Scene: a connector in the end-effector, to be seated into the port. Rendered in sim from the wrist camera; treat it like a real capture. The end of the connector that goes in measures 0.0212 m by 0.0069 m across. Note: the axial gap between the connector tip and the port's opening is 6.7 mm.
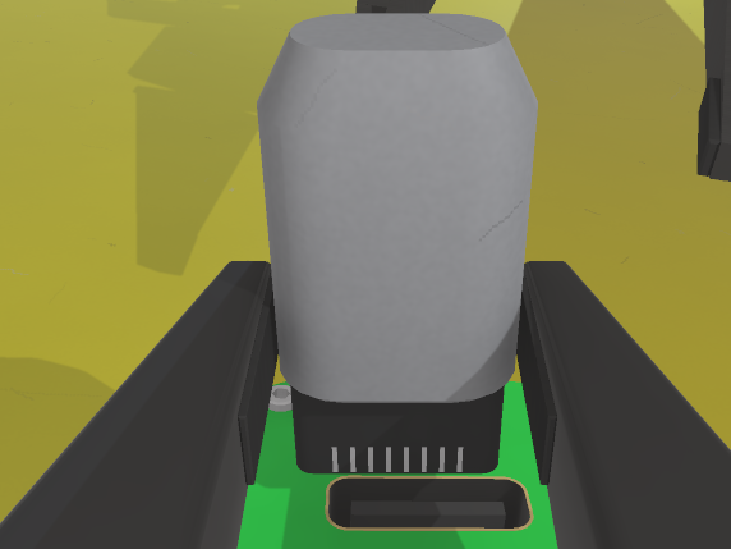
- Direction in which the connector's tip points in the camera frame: [0.00, 0.85, 0.52]
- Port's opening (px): [428, 502]
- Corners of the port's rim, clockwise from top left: [329, 477], [521, 479], [533, 528], [328, 528]
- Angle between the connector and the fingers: 90°

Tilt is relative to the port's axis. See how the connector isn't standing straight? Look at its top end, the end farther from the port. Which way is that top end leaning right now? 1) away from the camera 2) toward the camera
2
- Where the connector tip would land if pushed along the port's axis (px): [394, 499]
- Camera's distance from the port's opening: 10.2 cm
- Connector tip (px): [397, 451]

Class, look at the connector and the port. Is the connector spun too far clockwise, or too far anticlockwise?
clockwise

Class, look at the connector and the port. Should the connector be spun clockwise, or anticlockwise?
anticlockwise
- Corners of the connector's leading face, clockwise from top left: [300, 429], [493, 429], [500, 475], [294, 475]

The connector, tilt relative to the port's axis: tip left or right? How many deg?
Right, 3°

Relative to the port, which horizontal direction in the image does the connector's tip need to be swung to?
Left
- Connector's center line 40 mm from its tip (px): [397, 96]
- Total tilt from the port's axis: 5°
